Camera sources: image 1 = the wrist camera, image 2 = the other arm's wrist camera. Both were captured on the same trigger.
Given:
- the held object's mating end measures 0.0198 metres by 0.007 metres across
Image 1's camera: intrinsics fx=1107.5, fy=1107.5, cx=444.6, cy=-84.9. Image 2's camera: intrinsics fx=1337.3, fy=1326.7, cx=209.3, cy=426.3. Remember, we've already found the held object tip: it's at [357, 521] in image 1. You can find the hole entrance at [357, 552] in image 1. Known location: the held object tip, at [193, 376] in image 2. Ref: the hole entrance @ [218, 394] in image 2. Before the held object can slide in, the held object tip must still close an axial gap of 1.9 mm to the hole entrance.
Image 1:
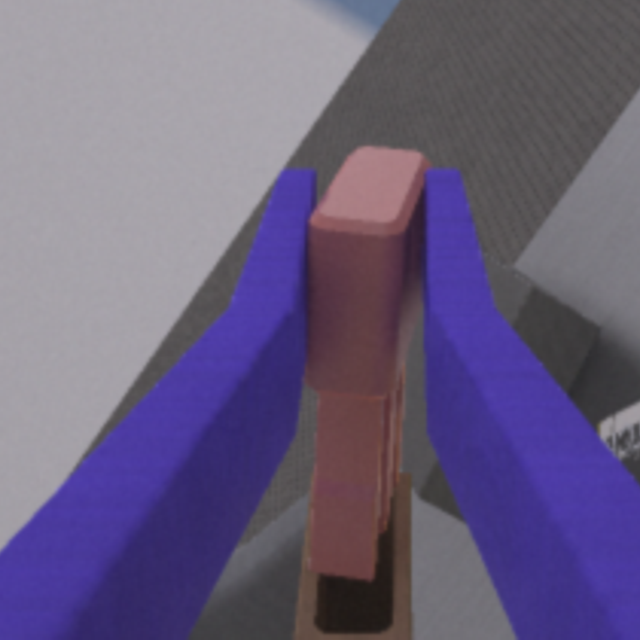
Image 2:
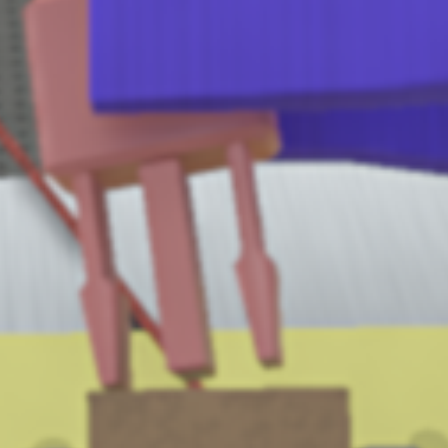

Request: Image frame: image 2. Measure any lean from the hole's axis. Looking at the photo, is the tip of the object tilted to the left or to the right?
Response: To the right.
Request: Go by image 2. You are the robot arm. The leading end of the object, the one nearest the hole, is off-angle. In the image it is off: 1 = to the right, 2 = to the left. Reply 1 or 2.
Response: 1
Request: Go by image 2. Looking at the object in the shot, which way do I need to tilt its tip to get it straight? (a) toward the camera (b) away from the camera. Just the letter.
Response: b
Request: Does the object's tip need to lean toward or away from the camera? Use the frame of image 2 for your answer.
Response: It needs to lean away from the camera.
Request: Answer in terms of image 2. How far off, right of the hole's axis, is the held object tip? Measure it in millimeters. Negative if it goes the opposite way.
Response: -2
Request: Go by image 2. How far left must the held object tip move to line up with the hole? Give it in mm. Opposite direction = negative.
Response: -2
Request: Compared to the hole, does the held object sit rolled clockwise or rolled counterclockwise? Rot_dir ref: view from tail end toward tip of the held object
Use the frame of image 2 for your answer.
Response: clockwise
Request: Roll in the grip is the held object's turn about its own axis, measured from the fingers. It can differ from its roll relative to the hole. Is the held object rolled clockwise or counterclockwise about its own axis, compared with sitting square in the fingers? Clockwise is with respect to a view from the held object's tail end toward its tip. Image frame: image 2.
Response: clockwise
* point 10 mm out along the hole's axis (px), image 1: [357, 478]
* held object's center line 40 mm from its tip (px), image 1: [374, 190]
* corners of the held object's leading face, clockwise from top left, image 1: [343, 470], [399, 477], [372, 580], [308, 571]
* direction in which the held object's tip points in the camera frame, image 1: [-0.06, 0.99, 0.13]
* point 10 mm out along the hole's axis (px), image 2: [216, 296]
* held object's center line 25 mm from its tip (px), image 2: [160, 139]
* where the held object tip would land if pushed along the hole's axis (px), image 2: [193, 394]
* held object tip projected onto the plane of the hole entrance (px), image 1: [357, 534]
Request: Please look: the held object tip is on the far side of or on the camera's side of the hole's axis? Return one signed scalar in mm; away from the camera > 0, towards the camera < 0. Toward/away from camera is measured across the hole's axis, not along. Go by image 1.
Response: 2
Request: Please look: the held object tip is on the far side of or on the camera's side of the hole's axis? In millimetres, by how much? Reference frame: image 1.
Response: far side, 2 mm
